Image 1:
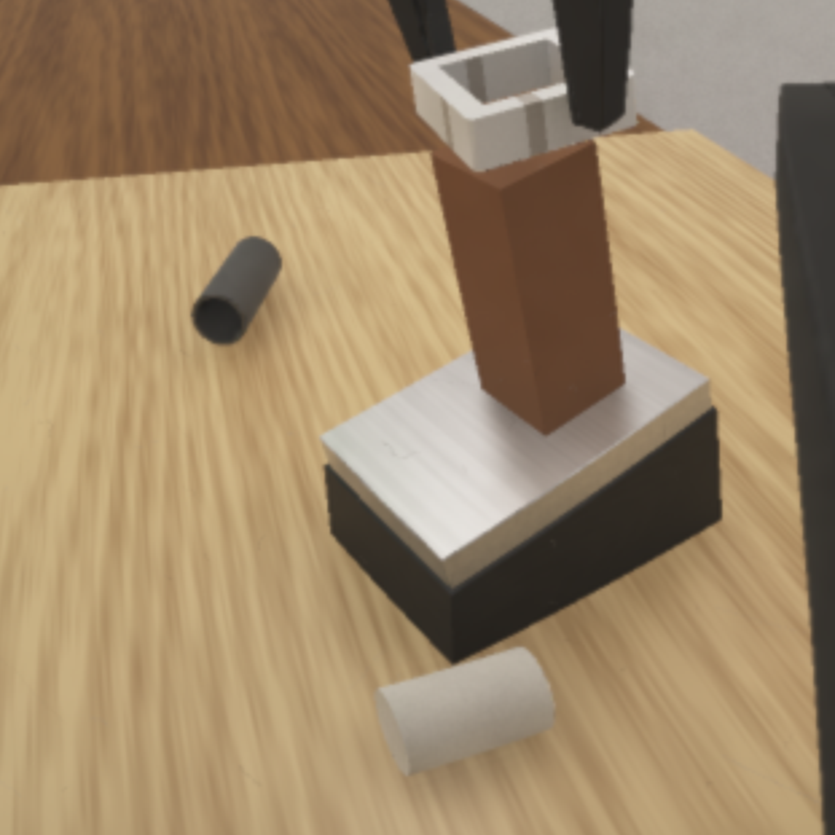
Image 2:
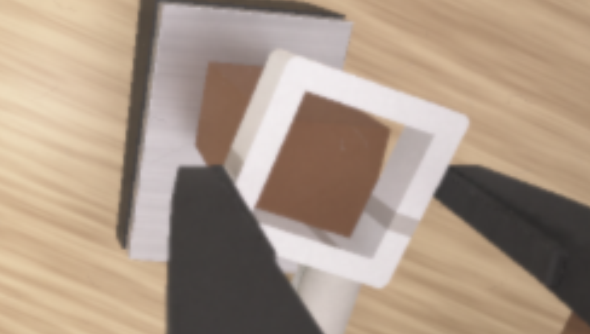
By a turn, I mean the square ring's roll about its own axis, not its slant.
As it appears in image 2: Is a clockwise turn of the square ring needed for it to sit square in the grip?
no
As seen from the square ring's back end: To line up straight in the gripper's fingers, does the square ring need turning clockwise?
no
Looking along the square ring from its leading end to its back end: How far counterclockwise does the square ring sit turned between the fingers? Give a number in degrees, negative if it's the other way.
19
